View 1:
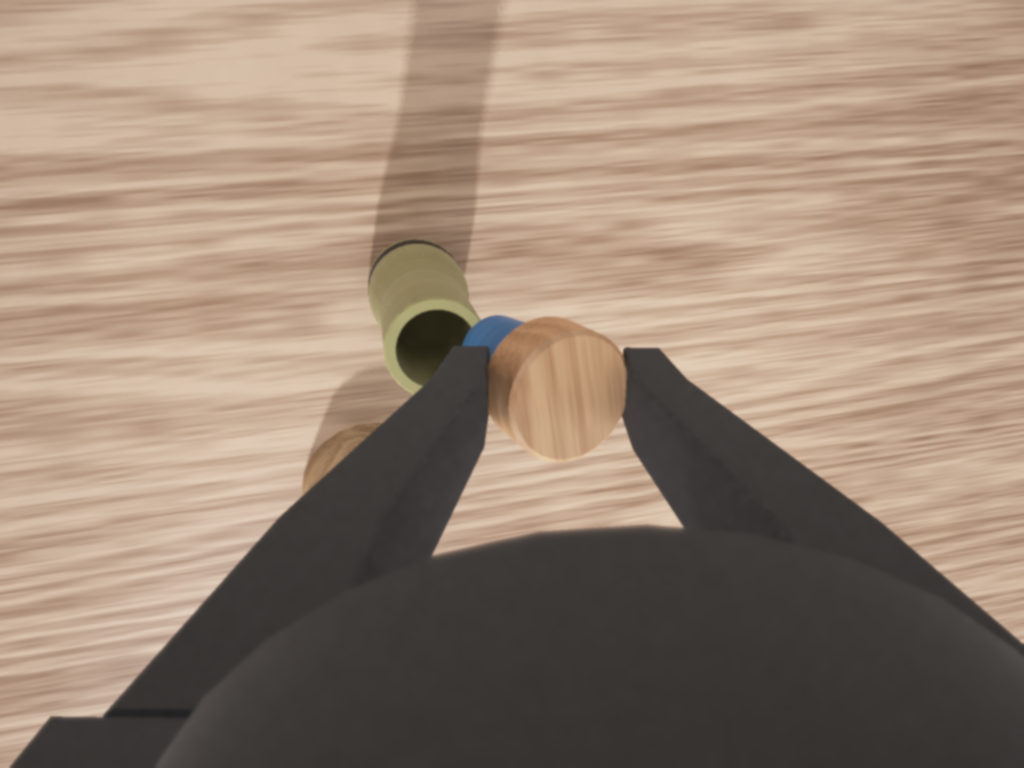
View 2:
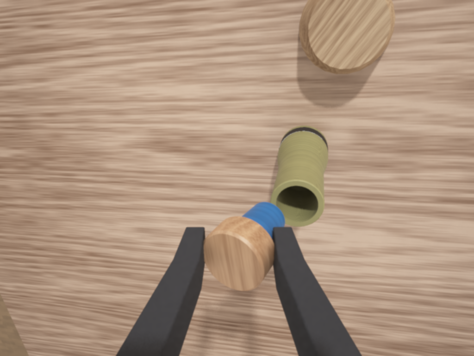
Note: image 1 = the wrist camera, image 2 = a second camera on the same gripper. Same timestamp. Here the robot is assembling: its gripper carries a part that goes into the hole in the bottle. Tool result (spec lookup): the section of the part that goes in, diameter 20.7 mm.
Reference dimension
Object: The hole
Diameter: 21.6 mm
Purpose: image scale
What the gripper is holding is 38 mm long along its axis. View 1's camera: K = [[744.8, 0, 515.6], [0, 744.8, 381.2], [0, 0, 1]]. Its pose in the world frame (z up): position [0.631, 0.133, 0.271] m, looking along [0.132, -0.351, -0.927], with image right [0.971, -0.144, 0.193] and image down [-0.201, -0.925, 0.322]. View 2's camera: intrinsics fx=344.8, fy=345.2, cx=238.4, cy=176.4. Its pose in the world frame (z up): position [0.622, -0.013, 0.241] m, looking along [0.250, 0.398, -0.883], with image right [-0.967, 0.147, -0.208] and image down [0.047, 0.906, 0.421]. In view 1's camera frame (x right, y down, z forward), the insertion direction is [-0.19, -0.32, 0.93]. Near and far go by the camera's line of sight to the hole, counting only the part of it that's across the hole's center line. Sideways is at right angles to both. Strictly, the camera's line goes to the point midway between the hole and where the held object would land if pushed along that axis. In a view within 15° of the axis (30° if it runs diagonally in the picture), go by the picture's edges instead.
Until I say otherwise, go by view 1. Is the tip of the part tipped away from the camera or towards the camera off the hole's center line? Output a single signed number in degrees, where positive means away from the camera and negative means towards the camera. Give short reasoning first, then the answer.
Tip at x=495, y=350
30 mm back along its center line: x=554, y=387
If it were straight, that would be at x=518, y=390
The difference has a component of 13.8 px away from the camera
At about 4.3 px/mm, that's 13.8 / 4.3 = 3.2 mm
Its rear end leans asin(3.2 / 30) = 6° that way, so its tip points towards the camera
So: -6

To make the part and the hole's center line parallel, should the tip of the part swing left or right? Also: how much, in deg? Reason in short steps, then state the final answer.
Tip at x=495, y=350
30 mm back along its center line: x=554, y=387
If it were straight, that would be at x=518, y=390
The difference has a component of 34.6 px right
At about 4.67 px/mm, that's 34.6 / 4.67 = 7.4 mm
Its rear end leans asin(7.4 / 30) = 14° that way, so its tip points left
So: right, 14°
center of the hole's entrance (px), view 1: x=437, y=349
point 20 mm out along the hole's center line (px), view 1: x=445, y=373
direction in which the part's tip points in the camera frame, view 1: [-0.45, -0.30, 0.84]
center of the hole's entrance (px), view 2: x=296, y=204
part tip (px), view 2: x=267, y=218
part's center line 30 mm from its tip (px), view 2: x=239, y=251
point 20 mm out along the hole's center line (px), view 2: x=294, y=225
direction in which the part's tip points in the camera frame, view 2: [0.46, -0.38, 0.80]
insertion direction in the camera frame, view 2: [0.21, -0.42, 0.88]
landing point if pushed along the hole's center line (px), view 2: x=270, y=206
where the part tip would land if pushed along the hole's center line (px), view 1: x=487, y=337

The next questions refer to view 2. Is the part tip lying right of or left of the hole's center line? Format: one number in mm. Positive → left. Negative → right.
13.0

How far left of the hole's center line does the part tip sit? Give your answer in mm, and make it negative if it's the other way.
13.0
